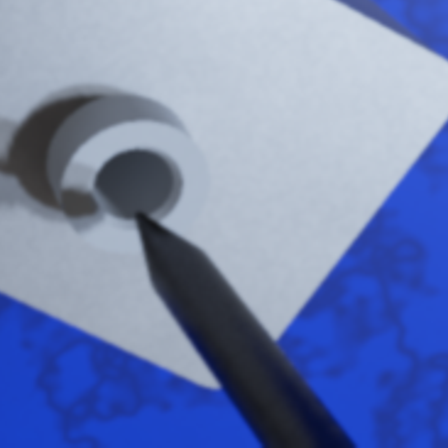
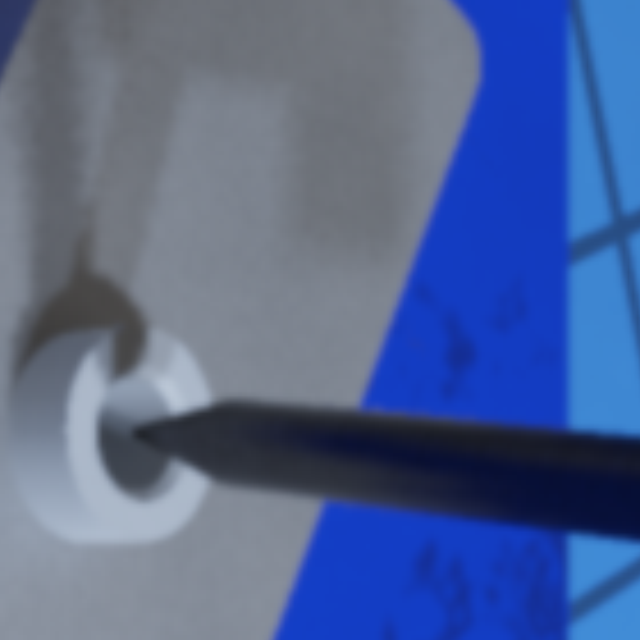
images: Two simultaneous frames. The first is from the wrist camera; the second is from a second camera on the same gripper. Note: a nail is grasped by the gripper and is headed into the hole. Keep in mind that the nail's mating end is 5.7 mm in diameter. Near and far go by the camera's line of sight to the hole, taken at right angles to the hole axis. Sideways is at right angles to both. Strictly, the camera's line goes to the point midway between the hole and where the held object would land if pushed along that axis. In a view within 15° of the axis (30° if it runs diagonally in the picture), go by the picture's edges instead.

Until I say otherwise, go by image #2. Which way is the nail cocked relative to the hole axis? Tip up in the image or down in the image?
Up
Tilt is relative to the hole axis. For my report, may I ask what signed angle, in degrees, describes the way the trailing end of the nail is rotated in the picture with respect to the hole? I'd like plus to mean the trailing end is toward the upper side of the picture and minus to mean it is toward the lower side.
-7°
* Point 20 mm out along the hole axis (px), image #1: [212, 322]
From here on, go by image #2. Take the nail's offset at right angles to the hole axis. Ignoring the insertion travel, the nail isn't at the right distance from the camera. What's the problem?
It's too close to the camera.
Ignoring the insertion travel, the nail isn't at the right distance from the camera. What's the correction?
Move it farther from the camera.
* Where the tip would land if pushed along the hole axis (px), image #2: [122, 432]
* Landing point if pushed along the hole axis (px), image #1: [133, 207]
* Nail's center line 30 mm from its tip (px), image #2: [521, 475]
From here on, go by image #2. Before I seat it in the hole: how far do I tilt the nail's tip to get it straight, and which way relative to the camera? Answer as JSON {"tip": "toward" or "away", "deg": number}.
{"tip": "toward", "deg": 3}
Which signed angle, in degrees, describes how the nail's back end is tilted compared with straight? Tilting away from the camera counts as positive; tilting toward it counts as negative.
-3°
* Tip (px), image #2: [137, 431]
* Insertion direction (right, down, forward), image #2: [-0.63, 0.00, 0.78]
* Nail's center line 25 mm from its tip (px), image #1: [280, 408]
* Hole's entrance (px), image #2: [143, 433]
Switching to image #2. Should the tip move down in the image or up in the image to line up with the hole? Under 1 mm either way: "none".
none
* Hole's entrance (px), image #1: [135, 188]
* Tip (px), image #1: [138, 215]
